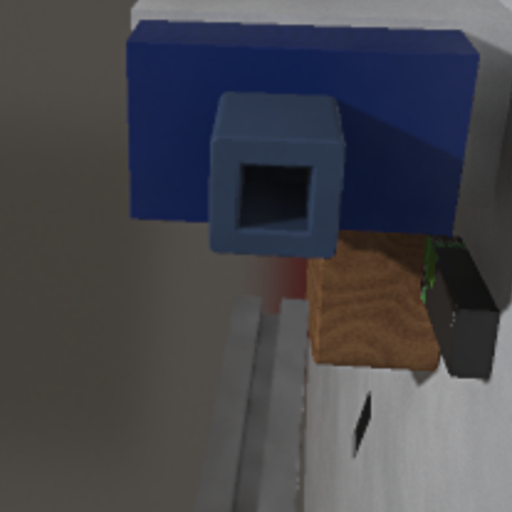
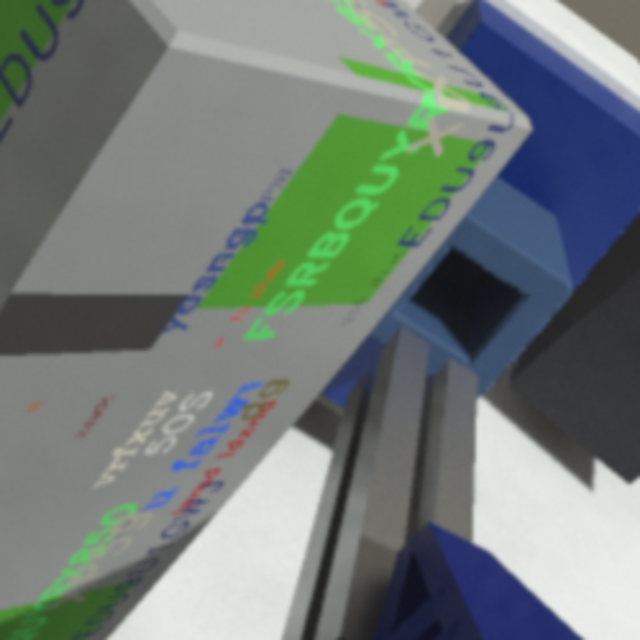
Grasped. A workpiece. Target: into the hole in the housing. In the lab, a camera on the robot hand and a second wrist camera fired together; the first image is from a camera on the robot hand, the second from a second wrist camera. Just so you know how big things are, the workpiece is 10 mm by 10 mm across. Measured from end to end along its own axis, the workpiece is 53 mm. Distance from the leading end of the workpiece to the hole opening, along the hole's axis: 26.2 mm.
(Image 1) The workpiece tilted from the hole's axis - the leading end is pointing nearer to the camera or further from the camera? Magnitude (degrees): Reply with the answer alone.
5° nearer
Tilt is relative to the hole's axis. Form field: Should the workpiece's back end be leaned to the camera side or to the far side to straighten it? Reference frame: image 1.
The back end should be leaned 5° to the camera side.
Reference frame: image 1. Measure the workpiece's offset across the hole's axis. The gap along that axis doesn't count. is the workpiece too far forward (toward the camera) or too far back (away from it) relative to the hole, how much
too far back, 7 mm
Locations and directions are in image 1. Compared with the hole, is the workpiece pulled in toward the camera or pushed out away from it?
Pushed out
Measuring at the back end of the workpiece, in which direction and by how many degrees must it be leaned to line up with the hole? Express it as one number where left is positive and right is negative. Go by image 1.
-4°
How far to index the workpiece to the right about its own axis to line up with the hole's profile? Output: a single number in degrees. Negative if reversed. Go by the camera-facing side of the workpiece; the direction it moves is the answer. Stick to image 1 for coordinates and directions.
1
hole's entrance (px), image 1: [274, 200]
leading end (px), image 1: [271, 326]
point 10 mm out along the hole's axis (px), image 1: [273, 228]
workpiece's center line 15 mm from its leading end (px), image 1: [261, 404]
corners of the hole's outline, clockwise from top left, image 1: [240, 165], [312, 169], [308, 233], [238, 229]
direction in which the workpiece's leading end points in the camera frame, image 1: [0.15, -0.49, 0.86]
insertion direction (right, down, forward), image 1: [0.09, -0.41, 0.91]
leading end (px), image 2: [412, 384]
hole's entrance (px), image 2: [460, 305]
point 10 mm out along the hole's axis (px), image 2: [462, 343]
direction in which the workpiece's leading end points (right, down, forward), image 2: [0.11, -0.17, 0.98]
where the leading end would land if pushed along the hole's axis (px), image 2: [417, 278]
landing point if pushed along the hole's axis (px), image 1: [273, 236]
